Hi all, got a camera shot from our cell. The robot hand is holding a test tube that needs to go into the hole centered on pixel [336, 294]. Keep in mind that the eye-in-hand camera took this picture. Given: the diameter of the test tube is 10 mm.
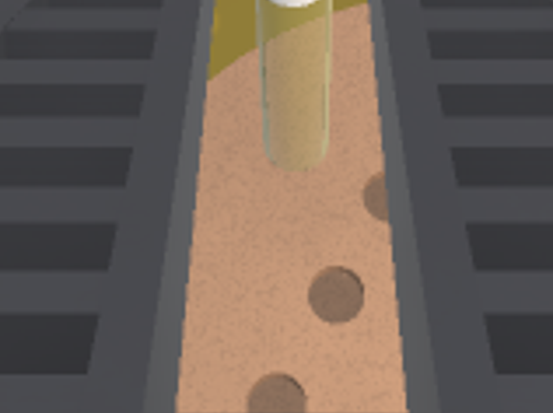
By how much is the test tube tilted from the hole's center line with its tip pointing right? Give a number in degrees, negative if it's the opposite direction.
0
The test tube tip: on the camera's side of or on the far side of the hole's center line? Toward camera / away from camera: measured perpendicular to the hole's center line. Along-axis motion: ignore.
Far side
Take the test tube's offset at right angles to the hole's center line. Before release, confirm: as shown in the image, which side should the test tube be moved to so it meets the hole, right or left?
Right
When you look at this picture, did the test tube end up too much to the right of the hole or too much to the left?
left
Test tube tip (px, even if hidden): (295, 144)
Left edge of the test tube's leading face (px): (266, 143)
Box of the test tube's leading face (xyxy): [266, 117, 324, 171]
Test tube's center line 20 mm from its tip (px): (294, 76)
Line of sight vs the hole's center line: 20 degrees
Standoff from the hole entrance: 56.0 mm
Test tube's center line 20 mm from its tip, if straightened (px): (295, 79)
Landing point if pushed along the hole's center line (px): (295, 282)
